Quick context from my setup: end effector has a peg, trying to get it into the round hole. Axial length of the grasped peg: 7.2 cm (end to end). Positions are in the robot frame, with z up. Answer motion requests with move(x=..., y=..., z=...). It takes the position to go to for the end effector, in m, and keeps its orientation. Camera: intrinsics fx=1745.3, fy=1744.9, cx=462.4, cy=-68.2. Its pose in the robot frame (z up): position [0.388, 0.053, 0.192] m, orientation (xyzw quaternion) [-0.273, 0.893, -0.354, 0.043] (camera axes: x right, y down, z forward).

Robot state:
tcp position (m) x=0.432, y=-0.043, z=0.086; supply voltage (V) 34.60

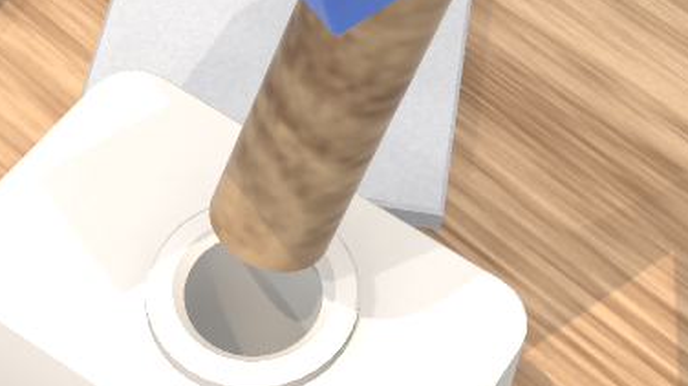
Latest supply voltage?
34.60 V
